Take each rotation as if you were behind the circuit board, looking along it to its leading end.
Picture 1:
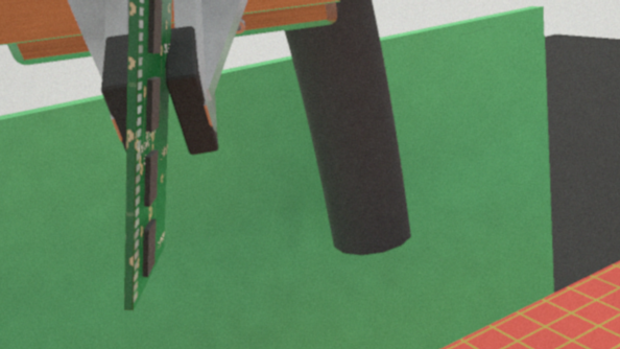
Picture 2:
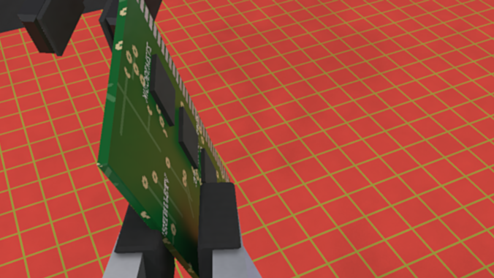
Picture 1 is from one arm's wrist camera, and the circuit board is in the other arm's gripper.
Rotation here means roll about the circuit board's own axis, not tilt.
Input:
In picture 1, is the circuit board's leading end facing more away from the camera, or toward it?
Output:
Toward

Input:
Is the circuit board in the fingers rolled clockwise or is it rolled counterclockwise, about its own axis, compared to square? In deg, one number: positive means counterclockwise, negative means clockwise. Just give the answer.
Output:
16
